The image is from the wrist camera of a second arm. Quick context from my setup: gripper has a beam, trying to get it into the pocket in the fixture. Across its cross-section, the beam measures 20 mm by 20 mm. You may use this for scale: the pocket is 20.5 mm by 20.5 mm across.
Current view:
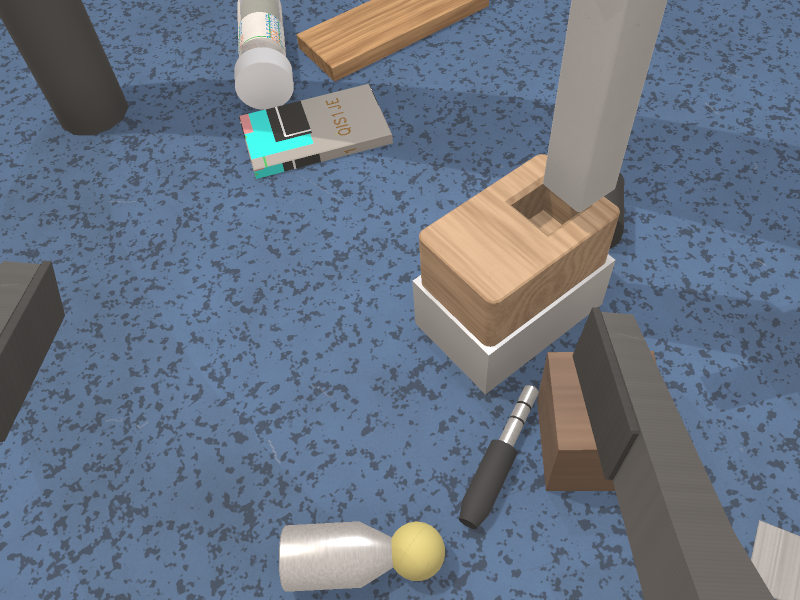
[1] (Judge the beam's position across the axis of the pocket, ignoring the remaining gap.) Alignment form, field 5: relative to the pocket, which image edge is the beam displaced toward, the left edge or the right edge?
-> Right edge
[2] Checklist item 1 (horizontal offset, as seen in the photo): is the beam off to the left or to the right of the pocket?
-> Right
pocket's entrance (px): (548, 203)
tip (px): (578, 185)
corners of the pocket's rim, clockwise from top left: (511, 201), (548, 177), (585, 205), (548, 231)
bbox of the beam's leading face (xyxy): [541, 158, 616, 213]
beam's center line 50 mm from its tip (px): (601, 79)
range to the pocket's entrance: 29.5 cm
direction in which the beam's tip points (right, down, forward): [0.06, 0.56, 0.83]
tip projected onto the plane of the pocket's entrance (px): (574, 204)
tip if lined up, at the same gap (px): (551, 184)
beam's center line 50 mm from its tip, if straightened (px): (601, 77)
